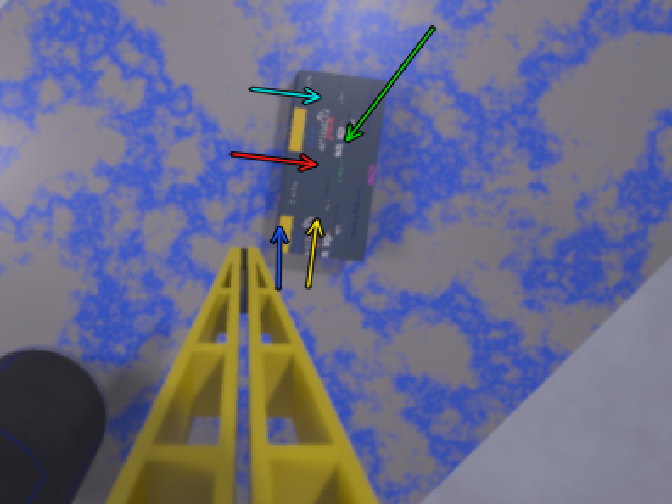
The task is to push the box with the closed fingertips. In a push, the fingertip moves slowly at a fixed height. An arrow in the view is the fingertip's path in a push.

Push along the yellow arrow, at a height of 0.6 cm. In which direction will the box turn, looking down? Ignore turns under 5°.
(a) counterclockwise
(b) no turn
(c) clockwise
b
